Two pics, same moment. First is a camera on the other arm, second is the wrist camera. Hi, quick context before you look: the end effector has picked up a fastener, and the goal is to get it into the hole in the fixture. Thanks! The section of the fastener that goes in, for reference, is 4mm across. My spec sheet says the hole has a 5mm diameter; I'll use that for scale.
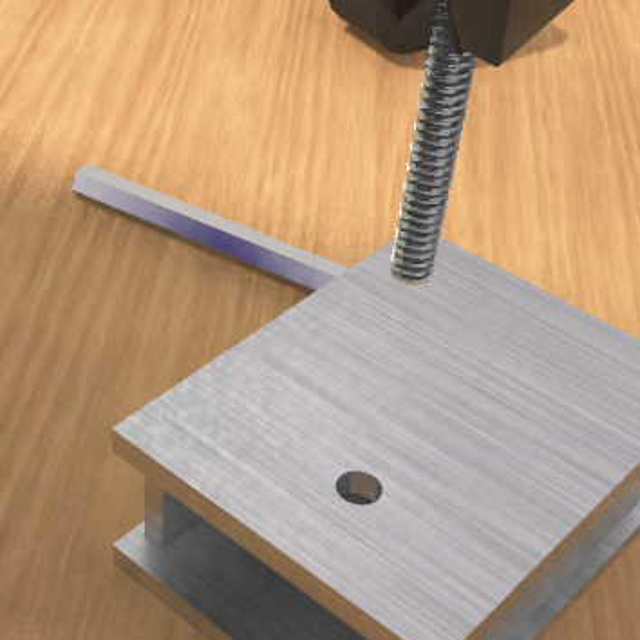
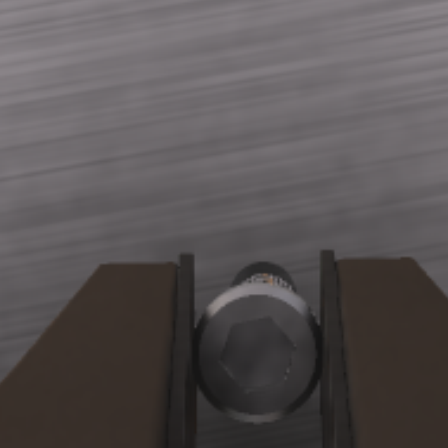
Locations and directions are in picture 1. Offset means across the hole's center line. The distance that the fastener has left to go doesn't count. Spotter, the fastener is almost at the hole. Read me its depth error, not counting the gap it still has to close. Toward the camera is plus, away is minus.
-1 mm
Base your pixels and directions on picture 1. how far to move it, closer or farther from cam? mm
closer, 1 mm
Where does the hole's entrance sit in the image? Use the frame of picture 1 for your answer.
[359, 487]
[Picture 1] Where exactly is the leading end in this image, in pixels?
[410, 273]
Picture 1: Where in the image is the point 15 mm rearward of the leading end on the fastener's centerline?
[439, 125]
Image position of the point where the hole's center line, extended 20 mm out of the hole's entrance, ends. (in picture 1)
[387, 344]
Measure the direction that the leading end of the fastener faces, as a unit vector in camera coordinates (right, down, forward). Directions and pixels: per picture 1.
[-0.01, 0.72, 0.69]
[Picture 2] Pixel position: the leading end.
[265, 306]
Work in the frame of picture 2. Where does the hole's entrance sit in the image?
[263, 295]
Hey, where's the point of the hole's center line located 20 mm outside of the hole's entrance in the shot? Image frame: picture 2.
[264, 315]
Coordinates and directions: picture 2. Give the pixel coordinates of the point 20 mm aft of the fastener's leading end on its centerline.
[260, 333]
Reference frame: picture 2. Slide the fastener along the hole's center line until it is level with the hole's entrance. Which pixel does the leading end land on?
[263, 279]
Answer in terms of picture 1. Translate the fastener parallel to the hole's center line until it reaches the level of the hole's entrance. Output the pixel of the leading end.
[367, 483]
